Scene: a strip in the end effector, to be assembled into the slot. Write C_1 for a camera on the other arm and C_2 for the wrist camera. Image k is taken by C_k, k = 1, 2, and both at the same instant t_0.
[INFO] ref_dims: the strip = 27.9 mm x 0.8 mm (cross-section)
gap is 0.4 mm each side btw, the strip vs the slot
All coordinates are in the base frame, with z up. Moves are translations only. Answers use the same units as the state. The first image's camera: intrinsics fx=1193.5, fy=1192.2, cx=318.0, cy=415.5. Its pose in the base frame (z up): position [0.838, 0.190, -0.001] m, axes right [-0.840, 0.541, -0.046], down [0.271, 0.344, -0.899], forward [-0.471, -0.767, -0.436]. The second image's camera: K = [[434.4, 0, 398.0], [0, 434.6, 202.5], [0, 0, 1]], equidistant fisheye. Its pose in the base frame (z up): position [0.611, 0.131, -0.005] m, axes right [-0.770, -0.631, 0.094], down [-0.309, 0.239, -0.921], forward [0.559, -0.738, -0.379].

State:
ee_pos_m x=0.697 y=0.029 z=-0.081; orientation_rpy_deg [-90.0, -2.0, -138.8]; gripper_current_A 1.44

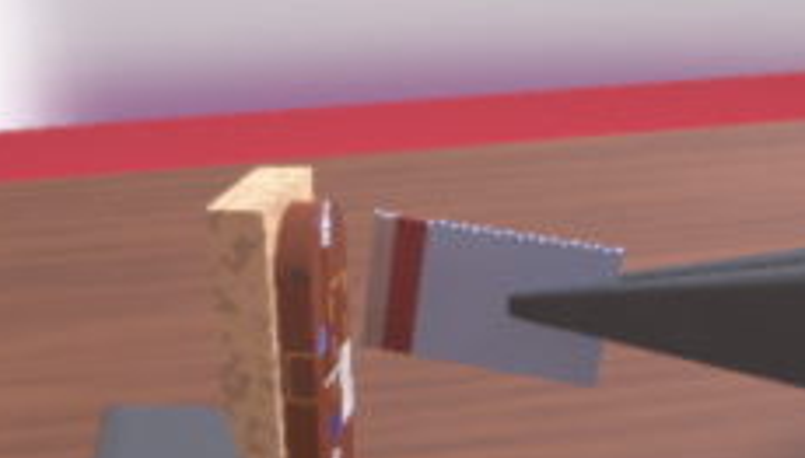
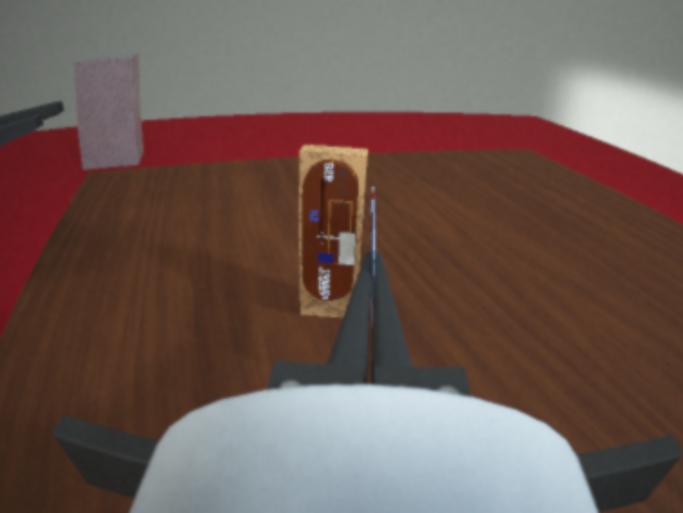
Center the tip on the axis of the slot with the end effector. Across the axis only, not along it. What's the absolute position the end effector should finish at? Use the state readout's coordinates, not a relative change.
x=0.712 y=0.042 z=-0.082
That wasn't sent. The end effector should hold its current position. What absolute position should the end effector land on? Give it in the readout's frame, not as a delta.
x=0.697 y=0.029 z=-0.081
